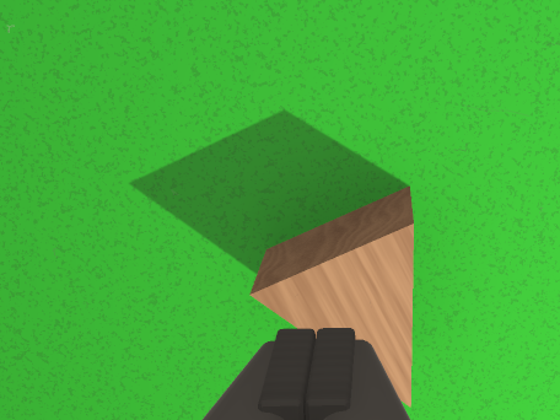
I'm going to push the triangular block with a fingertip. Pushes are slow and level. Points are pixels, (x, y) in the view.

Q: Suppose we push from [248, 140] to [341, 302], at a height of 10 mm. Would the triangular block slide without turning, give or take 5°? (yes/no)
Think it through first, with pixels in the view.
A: In the view, it goes mostly down.
The center of mass is at [360, 286]. Projected to the push's height, it's at [361, 274].
The push's line passes left of the center of mass.
Pushing down, left of the center of mass, turns it counterclockwise.
Answer: no
